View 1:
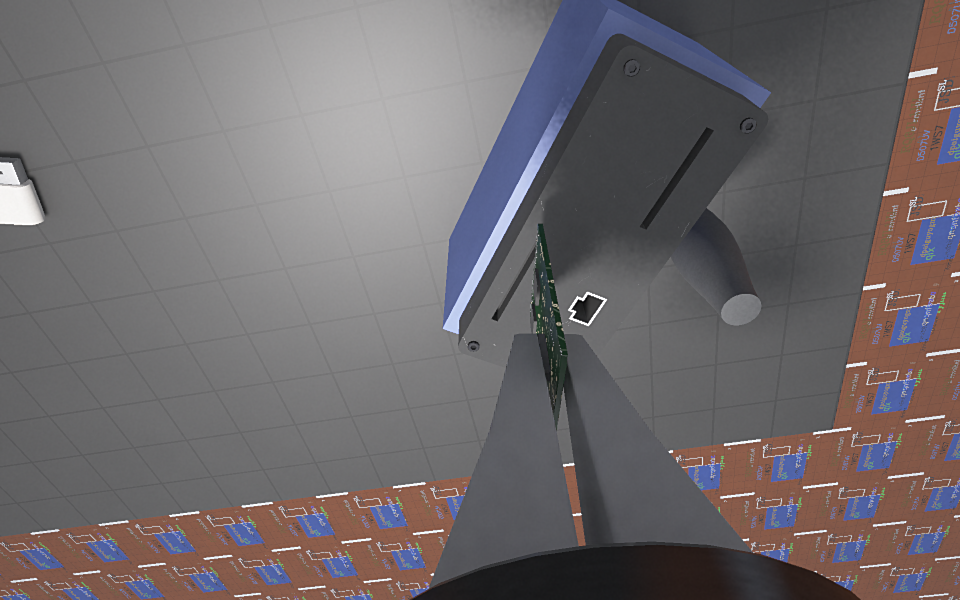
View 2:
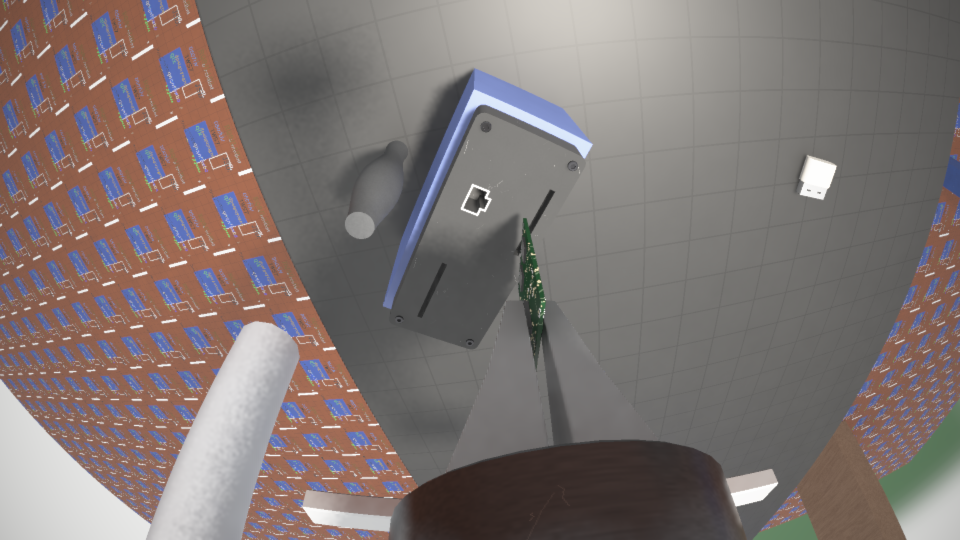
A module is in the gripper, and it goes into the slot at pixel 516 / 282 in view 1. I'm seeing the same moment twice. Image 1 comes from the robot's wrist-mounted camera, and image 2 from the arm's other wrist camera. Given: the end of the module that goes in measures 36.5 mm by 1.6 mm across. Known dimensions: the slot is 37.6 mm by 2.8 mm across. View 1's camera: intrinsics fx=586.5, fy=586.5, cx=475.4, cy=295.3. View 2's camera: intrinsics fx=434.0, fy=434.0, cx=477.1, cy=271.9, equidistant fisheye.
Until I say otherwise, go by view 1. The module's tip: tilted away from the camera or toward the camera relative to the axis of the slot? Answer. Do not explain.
Toward
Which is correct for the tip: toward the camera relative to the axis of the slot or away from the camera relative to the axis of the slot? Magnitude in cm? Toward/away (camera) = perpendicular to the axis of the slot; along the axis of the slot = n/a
Toward, 0.97 cm
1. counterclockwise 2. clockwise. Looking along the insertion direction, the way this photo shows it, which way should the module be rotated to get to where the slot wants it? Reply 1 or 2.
2
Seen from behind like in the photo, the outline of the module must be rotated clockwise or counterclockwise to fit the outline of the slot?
clockwise
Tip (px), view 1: [535, 270]
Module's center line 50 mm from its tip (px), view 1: [551, 374]
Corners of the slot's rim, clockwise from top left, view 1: [536, 239], [543, 241], [497, 321], [491, 319]
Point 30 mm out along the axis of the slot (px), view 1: [521, 333]
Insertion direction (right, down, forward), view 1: [0.00, -0.57, 0.82]
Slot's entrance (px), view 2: [533, 223]
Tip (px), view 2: [522, 253]
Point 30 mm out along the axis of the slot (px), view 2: [542, 258]
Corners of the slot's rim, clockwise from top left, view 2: [550, 189], [555, 191], [518, 256], [513, 254]
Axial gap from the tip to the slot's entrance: 0.91 cm
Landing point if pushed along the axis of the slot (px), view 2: [520, 243]
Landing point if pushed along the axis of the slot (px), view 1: [533, 256]
